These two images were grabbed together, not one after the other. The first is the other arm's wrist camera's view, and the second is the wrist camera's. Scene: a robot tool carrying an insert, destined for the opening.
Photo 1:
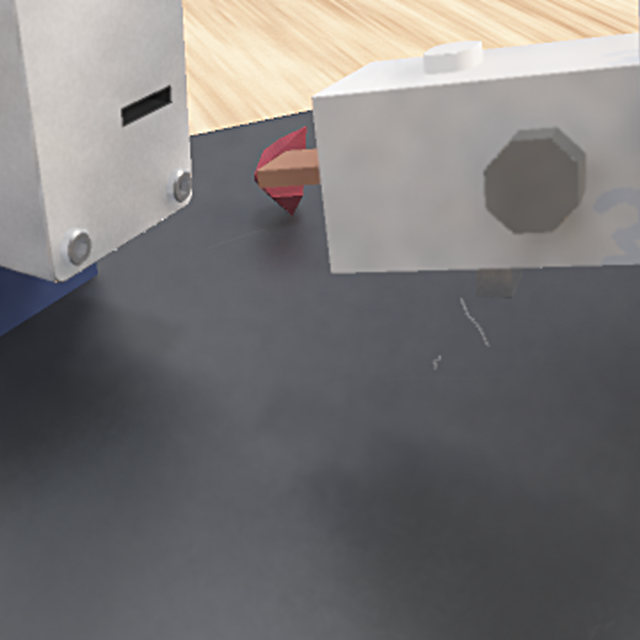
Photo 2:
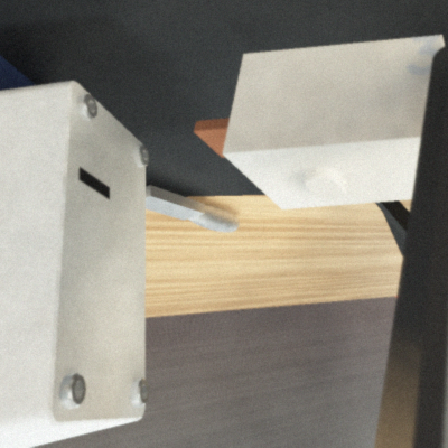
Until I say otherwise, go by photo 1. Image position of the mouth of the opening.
(147, 105)
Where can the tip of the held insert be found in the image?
(272, 169)
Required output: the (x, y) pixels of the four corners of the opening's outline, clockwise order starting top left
(120, 108), (170, 84), (172, 102), (122, 127)
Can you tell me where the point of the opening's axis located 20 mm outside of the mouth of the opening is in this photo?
(247, 125)
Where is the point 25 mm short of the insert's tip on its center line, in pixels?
(423, 158)
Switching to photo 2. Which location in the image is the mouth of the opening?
(95, 183)
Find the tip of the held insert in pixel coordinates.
(209, 140)
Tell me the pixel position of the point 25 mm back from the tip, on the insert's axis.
(310, 131)
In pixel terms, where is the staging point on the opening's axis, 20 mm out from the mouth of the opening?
(188, 167)
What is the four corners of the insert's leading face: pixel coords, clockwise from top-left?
(195, 122), (223, 147), (221, 157), (193, 131)
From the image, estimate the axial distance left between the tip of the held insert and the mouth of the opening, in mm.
24.8
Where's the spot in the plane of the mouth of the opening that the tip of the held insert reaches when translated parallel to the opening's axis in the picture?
(96, 159)
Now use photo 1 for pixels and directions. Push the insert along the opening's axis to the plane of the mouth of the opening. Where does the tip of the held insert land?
(149, 142)
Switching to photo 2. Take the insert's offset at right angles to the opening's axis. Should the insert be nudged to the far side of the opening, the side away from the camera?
No
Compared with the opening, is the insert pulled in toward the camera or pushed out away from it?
Pushed out
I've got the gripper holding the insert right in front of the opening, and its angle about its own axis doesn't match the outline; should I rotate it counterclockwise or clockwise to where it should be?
Rotate it 6° counterclockwise.
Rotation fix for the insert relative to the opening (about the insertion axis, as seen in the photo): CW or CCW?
CCW
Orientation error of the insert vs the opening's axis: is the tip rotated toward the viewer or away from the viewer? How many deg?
15° away
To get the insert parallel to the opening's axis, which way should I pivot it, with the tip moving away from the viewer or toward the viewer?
toward
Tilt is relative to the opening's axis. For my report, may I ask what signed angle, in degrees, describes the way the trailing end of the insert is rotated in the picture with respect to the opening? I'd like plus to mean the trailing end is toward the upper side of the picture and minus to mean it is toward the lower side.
-5°
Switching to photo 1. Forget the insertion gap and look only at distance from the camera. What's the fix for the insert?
Move it toward the camera.
